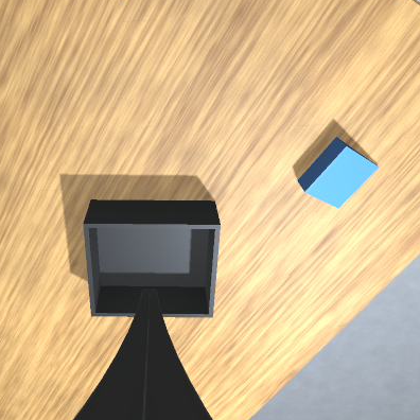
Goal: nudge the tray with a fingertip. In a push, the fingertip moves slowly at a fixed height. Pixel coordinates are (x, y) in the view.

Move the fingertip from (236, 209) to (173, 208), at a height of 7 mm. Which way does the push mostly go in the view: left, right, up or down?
left

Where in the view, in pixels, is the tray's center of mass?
(152, 255)

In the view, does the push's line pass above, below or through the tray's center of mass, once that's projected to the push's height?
Above it

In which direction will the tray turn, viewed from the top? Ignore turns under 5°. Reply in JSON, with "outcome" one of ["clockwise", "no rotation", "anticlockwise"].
{"outcome": "anticlockwise"}
